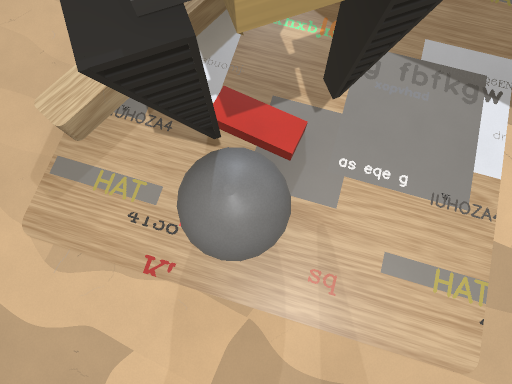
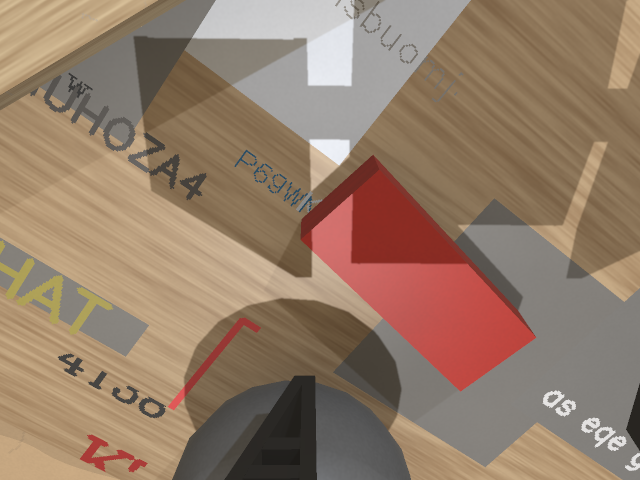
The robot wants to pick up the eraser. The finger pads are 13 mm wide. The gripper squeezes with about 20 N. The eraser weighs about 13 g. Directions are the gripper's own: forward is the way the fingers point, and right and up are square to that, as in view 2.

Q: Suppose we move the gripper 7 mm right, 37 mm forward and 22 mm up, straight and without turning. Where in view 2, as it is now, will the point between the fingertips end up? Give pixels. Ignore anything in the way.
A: (472, 227)

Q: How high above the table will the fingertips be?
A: 2 mm

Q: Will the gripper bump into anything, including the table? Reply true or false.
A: true

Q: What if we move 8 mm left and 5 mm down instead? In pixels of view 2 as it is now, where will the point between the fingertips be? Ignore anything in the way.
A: (432, 422)

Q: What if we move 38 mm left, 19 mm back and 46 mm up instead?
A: (267, 214)

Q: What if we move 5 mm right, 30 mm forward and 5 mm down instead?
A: (459, 338)

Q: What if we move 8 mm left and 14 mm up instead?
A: (442, 340)

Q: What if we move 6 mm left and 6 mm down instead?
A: (440, 425)

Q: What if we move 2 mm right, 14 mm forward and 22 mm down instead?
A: (453, 436)
